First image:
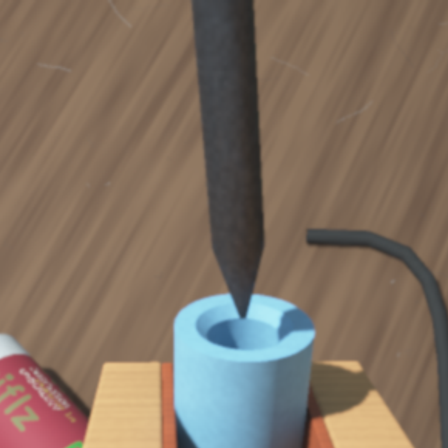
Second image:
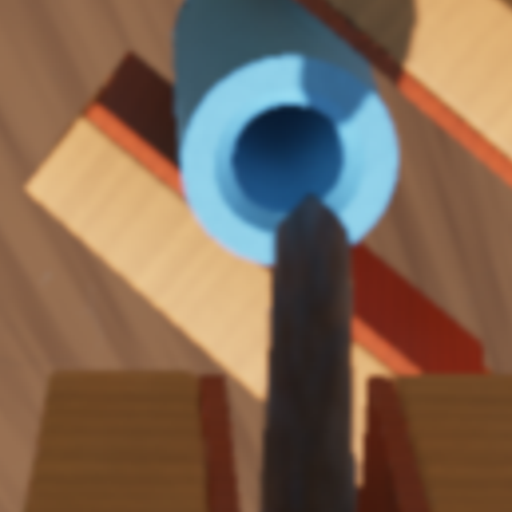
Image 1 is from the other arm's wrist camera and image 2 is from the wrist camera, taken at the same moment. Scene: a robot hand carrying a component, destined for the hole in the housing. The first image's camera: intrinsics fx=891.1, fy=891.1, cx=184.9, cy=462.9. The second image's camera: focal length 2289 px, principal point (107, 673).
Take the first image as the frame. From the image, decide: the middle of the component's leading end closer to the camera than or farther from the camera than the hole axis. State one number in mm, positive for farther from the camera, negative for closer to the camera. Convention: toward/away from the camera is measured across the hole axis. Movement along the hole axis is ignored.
-2.1

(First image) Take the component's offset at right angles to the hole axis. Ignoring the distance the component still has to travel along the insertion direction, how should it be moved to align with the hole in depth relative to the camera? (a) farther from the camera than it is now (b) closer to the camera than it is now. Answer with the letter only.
a
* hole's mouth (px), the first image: (244, 325)
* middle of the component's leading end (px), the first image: (243, 317)
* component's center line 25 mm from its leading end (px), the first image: (224, 32)
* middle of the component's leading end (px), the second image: (312, 197)
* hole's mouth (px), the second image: (289, 163)
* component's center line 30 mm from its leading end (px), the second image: (309, 415)
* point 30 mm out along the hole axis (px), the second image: (327, 334)
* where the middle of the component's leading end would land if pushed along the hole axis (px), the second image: (309, 187)
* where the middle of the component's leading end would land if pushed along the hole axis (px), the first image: (242, 336)

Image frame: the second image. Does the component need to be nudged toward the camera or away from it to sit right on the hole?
Toward it

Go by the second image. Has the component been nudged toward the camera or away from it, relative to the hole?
Away from it
